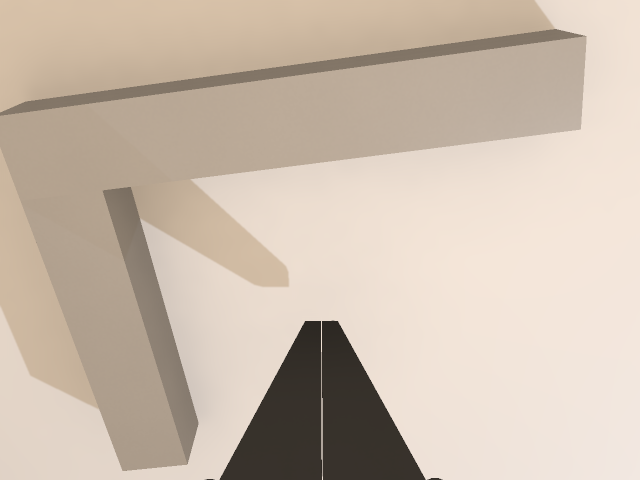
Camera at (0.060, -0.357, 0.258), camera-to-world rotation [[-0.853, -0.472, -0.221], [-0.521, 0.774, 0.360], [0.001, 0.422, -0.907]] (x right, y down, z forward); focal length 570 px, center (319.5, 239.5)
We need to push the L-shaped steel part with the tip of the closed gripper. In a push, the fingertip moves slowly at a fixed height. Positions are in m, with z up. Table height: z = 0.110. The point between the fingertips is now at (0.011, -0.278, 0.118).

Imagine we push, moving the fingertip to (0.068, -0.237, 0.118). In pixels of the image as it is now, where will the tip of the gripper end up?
(82, 340)

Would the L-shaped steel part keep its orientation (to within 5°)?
No.
